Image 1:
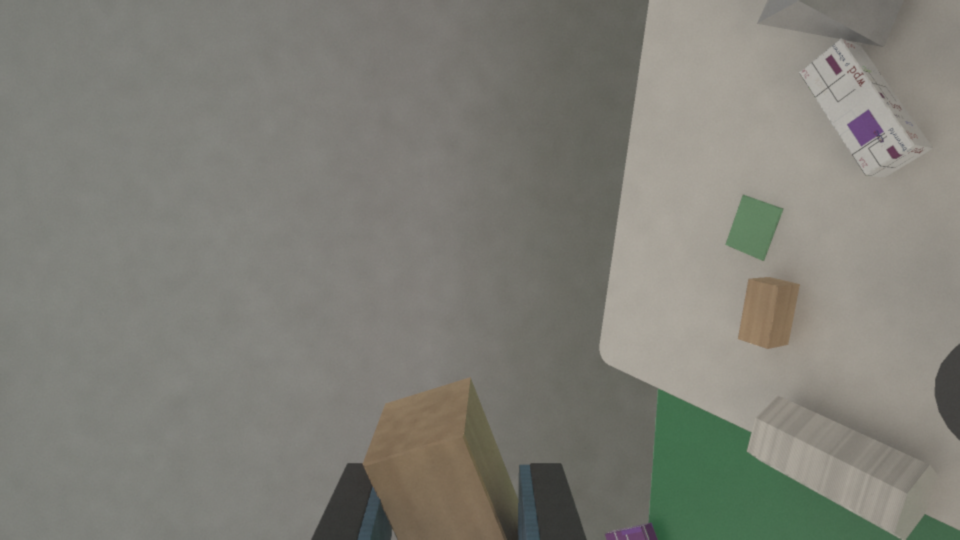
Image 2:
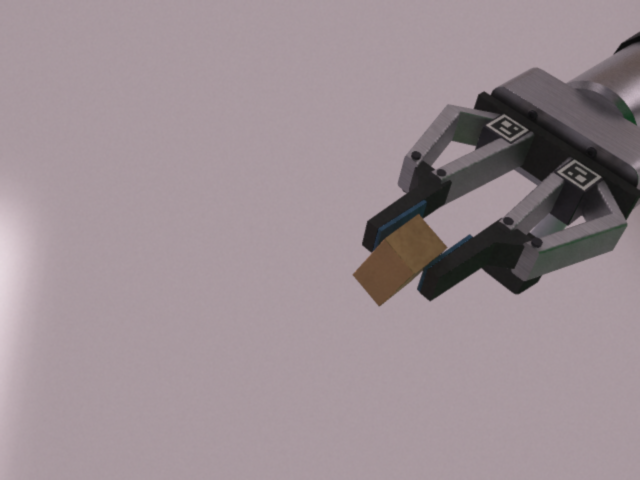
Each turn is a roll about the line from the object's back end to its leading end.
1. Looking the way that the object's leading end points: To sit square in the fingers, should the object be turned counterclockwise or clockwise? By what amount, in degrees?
20° clockwise
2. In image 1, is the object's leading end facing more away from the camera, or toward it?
away
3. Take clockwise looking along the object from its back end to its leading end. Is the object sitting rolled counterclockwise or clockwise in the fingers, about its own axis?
counterclockwise
